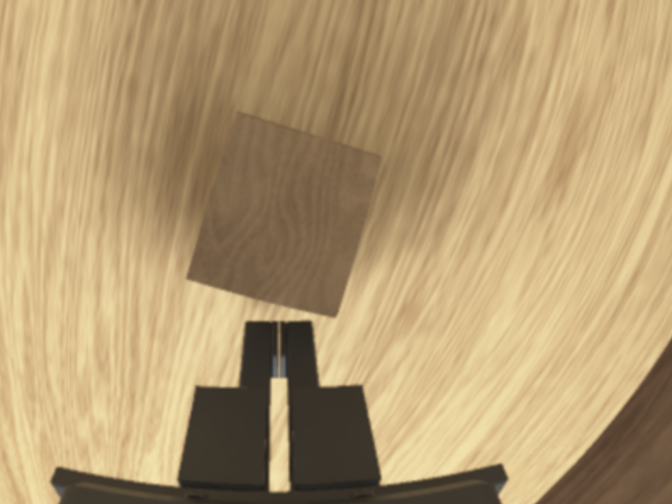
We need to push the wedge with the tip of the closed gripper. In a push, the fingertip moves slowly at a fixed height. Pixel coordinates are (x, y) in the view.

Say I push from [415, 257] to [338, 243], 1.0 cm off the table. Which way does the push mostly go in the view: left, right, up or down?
left

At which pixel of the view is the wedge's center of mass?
[280, 229]

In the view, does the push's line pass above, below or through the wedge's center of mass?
Through it

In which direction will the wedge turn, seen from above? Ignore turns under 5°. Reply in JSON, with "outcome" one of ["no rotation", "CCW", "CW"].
{"outcome": "no rotation"}
